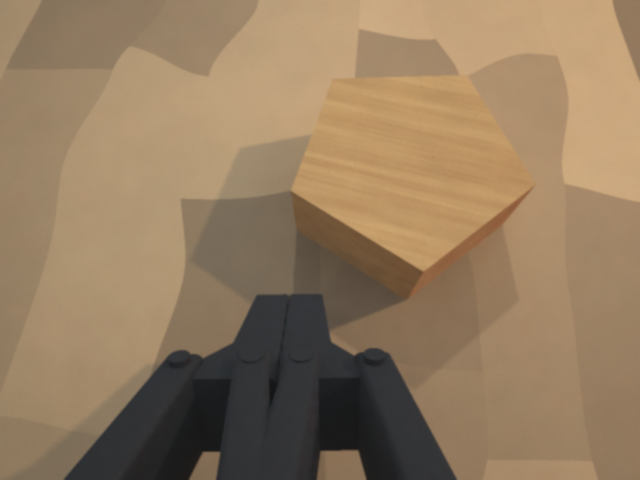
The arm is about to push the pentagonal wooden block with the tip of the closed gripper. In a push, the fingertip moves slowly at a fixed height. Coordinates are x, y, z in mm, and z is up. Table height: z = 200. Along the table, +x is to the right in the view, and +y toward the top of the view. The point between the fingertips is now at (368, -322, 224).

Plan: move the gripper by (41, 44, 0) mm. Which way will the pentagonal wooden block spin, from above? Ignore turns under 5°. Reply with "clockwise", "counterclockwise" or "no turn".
counterclockwise
